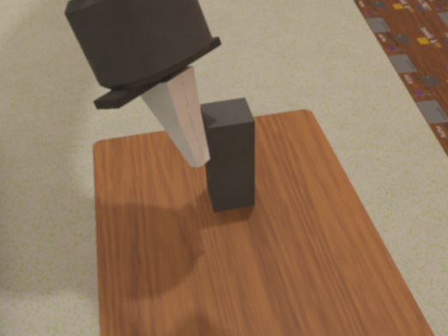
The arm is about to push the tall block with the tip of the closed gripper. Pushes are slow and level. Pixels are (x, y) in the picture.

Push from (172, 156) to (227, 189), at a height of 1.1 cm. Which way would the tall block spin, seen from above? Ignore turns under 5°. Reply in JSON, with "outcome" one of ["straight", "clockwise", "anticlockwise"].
{"outcome": "anticlockwise"}
